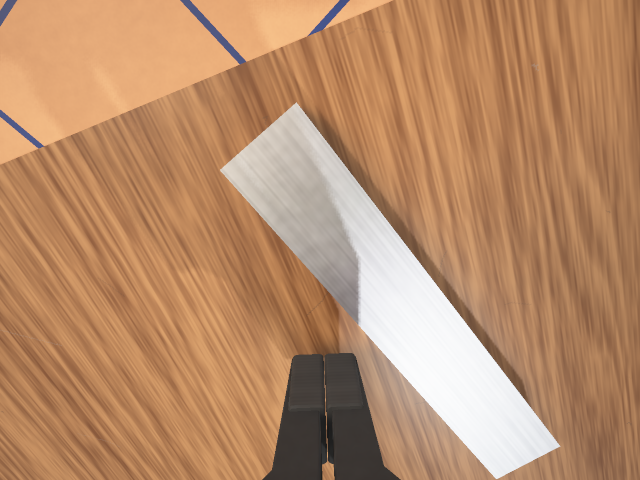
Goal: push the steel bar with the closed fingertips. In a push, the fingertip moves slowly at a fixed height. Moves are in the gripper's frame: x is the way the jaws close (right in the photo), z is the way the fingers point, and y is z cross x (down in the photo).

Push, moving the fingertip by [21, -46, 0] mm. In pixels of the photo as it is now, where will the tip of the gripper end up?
[393, 243]

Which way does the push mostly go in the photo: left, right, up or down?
up

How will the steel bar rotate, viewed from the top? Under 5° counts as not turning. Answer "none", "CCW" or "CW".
CW
